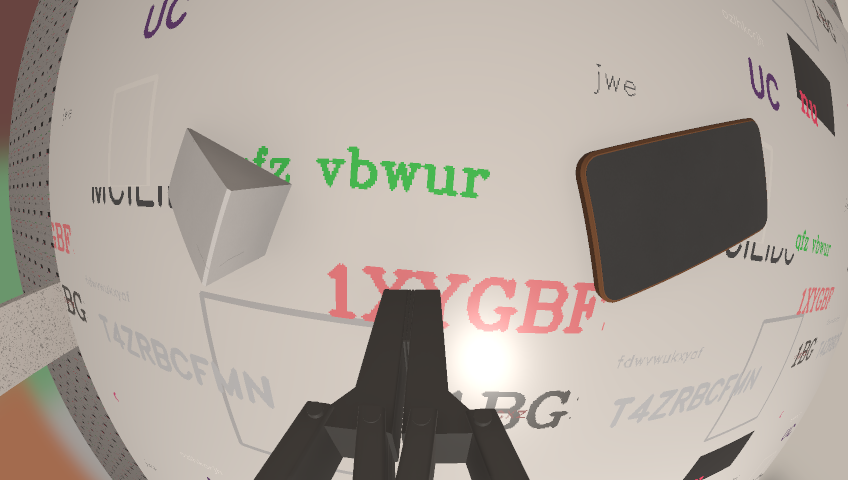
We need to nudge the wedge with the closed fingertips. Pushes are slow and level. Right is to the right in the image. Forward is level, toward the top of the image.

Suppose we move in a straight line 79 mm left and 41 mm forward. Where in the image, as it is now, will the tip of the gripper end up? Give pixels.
(233, 212)

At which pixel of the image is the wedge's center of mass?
(217, 200)

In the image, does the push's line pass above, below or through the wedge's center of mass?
Through it

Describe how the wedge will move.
It slides along with almost no turn.

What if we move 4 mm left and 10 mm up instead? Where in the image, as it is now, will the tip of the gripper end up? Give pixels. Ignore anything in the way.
(399, 321)

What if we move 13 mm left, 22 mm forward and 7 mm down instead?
(382, 252)

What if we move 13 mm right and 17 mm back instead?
(444, 346)

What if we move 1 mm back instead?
(412, 313)
